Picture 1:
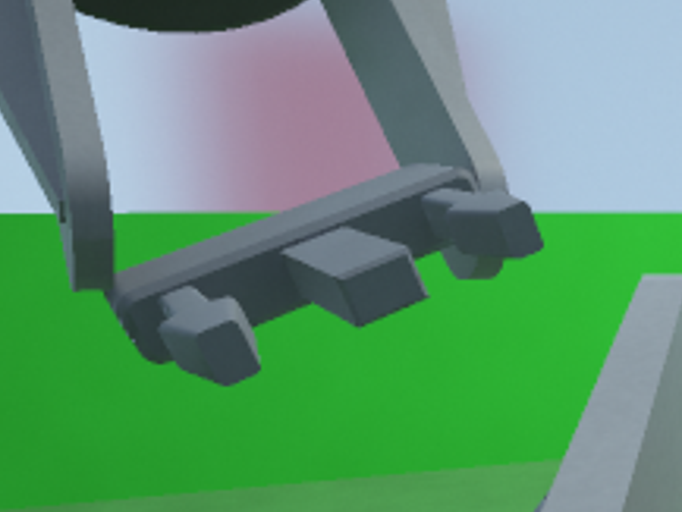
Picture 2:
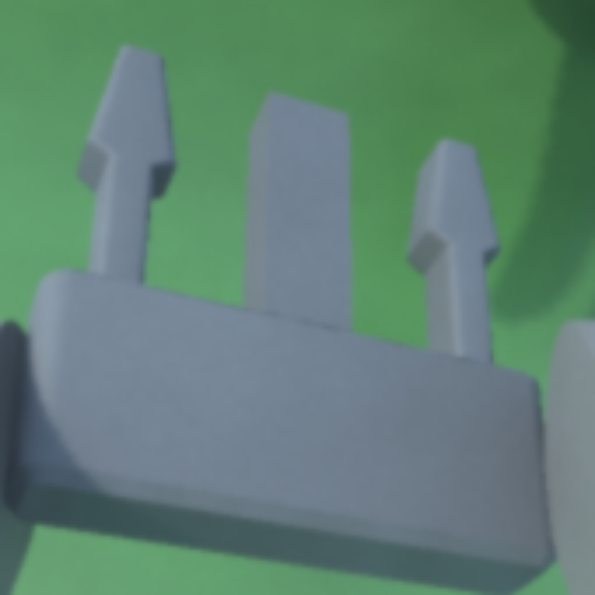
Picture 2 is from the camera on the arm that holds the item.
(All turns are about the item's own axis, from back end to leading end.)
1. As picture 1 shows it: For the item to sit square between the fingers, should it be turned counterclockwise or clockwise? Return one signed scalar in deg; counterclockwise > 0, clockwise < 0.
-22
